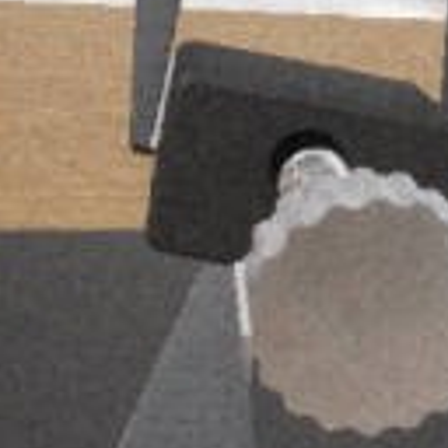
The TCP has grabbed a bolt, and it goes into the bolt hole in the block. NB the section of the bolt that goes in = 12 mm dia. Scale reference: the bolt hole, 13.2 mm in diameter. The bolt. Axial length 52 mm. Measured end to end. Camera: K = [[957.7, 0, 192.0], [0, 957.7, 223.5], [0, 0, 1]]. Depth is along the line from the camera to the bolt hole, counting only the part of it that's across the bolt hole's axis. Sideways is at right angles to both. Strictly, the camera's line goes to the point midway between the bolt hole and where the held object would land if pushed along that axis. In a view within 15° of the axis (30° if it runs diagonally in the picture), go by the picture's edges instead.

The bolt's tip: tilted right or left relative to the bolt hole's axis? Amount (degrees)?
0°
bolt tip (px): [314, 183]
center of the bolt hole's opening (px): [307, 167]
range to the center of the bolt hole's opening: 16.3 cm
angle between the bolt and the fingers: 1°
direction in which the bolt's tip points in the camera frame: [-0.01, -0.33, 0.94]
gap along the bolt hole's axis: 8.2 mm
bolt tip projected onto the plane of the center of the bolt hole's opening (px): [308, 169]
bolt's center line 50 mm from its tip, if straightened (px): [369, 315]
